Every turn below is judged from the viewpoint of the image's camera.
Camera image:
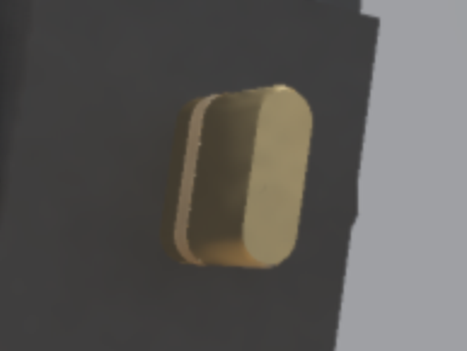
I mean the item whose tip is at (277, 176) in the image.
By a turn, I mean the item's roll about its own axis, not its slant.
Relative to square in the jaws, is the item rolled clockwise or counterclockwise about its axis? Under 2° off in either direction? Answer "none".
clockwise
